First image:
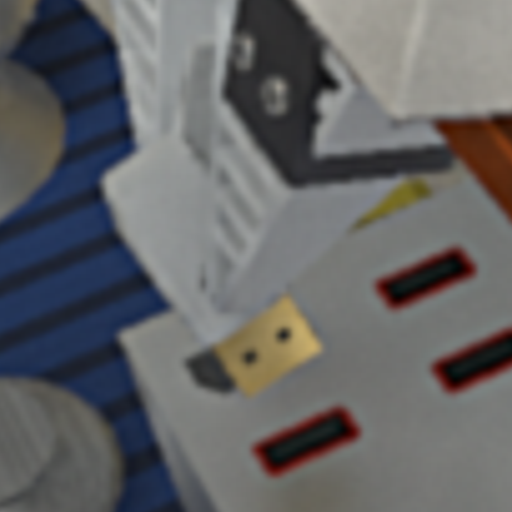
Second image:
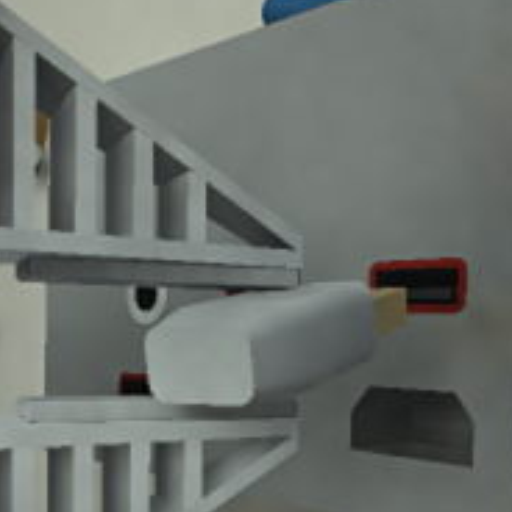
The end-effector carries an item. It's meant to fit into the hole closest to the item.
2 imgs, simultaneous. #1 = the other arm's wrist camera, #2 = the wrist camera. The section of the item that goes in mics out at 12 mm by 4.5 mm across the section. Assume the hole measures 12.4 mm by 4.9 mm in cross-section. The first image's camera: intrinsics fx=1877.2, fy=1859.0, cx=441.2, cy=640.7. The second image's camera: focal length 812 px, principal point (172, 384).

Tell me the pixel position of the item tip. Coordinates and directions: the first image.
(279, 366)
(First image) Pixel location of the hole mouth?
(306, 441)
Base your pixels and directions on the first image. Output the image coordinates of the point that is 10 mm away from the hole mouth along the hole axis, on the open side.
(294, 394)
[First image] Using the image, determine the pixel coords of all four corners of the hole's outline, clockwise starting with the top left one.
(259, 447), (339, 410), (354, 434), (273, 471)
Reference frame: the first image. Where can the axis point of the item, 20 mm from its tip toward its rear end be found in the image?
(209, 261)
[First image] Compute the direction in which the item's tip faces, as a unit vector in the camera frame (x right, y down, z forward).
[0.37, 0.55, 0.75]
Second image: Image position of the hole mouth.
(415, 286)
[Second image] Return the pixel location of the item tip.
(359, 307)
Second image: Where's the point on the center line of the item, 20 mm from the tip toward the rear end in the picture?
(283, 334)
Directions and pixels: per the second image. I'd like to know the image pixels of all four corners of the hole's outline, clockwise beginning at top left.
(376, 270), (459, 266), (457, 304), (374, 305)
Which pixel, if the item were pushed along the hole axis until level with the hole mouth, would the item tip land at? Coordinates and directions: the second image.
(414, 311)
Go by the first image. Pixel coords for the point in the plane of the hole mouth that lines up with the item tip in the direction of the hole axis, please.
(296, 425)
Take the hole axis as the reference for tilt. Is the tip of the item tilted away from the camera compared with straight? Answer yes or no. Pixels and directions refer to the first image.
no
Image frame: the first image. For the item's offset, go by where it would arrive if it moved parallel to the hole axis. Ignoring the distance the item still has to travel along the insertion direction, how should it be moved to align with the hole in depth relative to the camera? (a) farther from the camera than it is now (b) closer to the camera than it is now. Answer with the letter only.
b
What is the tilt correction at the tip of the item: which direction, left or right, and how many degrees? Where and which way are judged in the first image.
Left, 14°
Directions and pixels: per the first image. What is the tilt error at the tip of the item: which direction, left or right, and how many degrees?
Right, 14°
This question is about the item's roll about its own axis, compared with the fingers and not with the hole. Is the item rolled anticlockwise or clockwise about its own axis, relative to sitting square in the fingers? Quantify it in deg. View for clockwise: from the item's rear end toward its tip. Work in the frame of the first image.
anticlockwise, 1°
